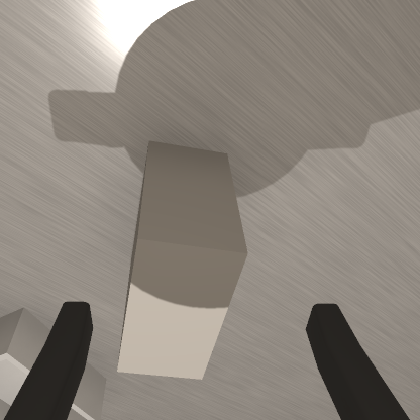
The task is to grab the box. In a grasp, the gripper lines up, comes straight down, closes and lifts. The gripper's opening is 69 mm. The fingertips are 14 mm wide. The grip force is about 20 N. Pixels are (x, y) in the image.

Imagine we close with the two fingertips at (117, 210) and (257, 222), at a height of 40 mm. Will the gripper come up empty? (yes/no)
no
